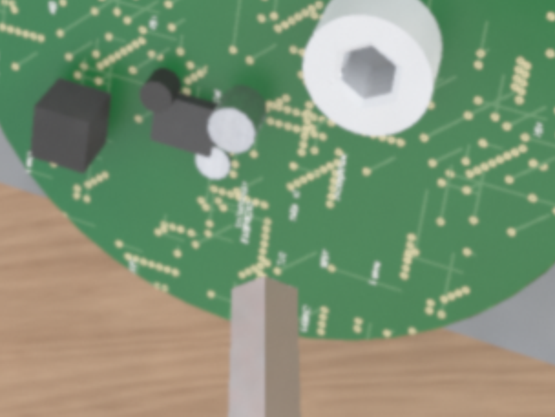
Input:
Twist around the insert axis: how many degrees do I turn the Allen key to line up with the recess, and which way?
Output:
5.6°, clockwise
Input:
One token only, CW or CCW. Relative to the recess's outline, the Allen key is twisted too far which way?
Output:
CCW
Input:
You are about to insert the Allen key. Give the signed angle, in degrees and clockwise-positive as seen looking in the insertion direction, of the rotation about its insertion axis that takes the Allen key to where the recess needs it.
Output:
+5.6°
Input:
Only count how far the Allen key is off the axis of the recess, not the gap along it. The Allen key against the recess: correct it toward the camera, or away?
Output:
toward the camera
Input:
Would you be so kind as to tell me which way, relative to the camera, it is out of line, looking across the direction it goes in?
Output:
Away from the camera
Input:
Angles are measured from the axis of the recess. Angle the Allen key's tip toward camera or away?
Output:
away
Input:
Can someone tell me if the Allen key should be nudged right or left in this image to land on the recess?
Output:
It should be nudged right.
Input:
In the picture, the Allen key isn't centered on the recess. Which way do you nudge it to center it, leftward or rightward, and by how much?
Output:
Rightward, 2 mm
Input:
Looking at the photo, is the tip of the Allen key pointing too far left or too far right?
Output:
It's pointing too far left.
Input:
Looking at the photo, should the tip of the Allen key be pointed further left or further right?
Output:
It should be pointed further right.
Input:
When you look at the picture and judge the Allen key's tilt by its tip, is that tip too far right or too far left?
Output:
The tip is too far left.
